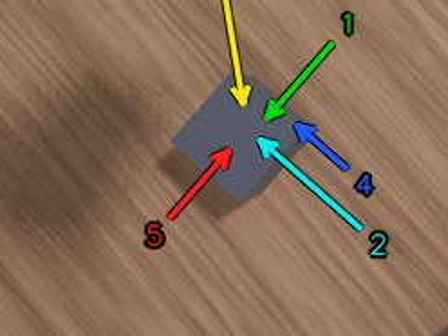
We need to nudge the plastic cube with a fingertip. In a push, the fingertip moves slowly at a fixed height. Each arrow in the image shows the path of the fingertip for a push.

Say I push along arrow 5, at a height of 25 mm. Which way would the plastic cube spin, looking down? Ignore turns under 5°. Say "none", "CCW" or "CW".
none
